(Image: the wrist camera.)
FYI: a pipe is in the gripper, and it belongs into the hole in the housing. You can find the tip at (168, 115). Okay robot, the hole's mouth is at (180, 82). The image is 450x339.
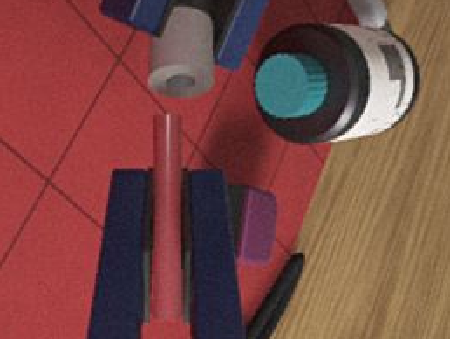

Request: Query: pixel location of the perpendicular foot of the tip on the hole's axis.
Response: (180, 113)

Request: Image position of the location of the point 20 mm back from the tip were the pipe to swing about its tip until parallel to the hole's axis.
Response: (167, 194)

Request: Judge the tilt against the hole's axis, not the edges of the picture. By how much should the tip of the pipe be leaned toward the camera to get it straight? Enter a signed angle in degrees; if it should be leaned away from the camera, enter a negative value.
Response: -25°

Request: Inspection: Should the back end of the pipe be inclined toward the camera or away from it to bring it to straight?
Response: The back end should be inclined 25° toward the camera.

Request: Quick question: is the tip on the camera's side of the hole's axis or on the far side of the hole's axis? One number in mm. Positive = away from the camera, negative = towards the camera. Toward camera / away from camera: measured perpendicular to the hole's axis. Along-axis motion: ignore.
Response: 0.7

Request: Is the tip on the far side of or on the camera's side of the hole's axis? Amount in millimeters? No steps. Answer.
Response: 0.7 mm to the far side

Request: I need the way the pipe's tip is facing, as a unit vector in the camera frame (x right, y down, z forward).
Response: [0.00, -1.00, -0.01]

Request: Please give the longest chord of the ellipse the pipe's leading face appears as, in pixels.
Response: 28

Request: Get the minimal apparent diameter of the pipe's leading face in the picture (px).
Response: 2

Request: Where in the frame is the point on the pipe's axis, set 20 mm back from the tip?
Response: (167, 200)

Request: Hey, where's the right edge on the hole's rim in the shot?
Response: (195, 82)

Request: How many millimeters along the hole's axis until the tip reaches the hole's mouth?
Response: 8.6 mm

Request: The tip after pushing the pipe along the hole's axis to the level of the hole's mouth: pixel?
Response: (168, 83)
